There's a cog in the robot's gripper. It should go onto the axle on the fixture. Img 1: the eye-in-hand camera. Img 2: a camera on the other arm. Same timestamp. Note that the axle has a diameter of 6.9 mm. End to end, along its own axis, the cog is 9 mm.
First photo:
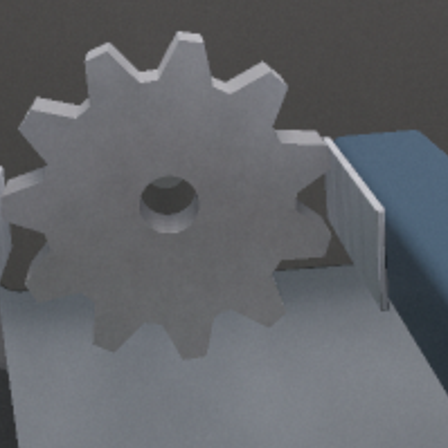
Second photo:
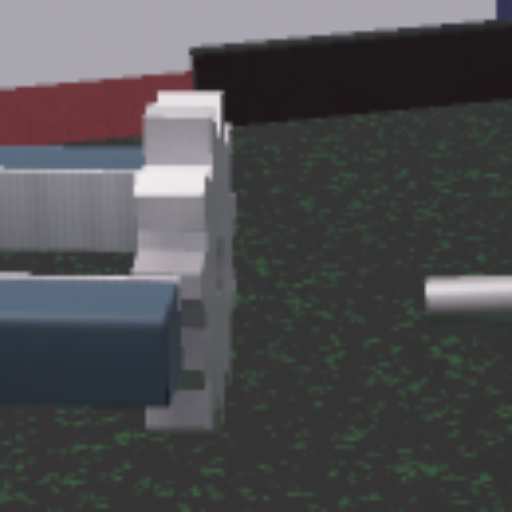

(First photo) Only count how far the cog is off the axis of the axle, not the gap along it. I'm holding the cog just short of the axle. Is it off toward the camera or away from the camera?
It's off toward the camera.
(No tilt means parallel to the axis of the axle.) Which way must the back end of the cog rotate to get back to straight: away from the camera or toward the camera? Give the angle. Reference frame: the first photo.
Away from the camera, 4°
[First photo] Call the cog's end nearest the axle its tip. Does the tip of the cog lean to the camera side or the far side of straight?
It leans to the far side, by 4°.
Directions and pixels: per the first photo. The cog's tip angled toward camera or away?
away
